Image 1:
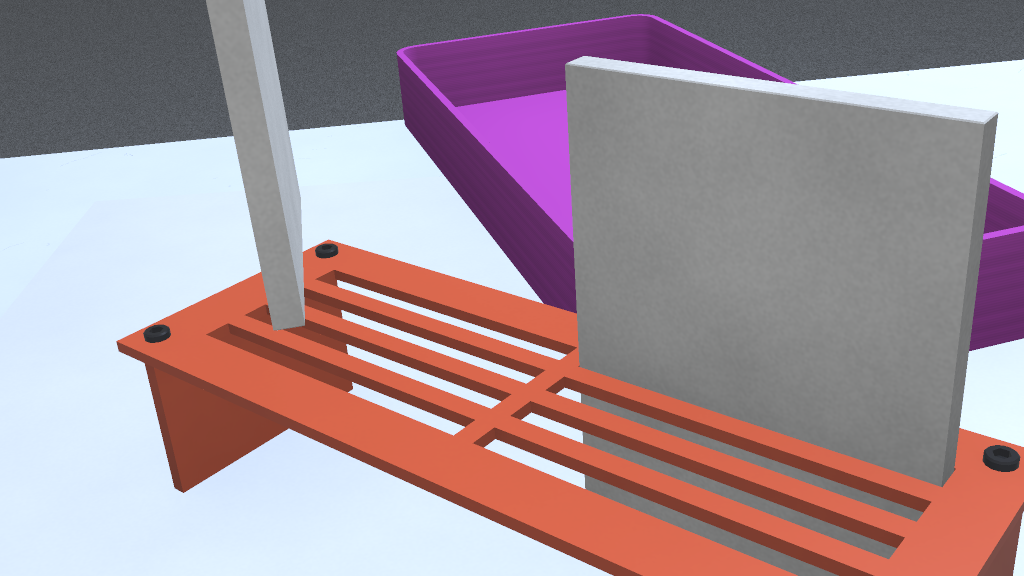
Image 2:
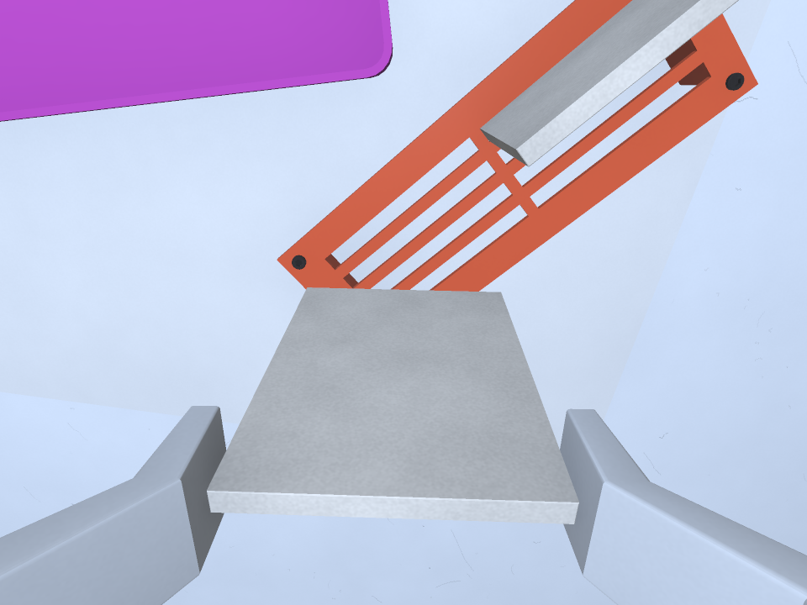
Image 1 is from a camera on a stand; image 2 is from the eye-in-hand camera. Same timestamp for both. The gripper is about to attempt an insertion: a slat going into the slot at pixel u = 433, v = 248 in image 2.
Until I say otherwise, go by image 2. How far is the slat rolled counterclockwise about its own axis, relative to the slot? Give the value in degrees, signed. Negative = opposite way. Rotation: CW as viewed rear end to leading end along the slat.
-41
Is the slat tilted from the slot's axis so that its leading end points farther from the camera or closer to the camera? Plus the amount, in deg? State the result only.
1 degree closer
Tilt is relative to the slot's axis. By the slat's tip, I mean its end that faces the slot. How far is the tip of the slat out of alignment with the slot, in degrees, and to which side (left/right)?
2 degrees, right
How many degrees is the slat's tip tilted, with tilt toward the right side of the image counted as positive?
2°
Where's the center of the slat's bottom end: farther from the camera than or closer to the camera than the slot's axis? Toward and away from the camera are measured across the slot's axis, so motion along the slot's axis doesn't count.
farther
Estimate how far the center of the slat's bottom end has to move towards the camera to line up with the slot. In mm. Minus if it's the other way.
9.9
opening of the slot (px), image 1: (367, 351)
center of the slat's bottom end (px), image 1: (289, 255)
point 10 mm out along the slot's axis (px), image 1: (360, 302)
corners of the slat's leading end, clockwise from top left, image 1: (276, 202), (301, 198), (305, 326), (273, 331)
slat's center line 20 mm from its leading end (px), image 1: (268, 150)
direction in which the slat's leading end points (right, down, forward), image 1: [0.10, 0.91, 0.41]
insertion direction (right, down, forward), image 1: [0.07, 0.90, 0.44]
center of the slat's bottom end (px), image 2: (403, 296)
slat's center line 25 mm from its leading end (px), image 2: (401, 332)
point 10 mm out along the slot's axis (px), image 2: (435, 257)
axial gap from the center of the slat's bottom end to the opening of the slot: 16.2 mm
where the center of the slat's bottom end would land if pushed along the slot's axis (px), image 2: (403, 278)
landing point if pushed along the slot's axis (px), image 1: (302, 334)
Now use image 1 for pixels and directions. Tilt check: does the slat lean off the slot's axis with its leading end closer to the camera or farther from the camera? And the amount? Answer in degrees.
2 degrees closer
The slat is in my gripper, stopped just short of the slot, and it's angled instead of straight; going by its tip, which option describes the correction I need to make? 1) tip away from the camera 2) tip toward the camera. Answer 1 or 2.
1
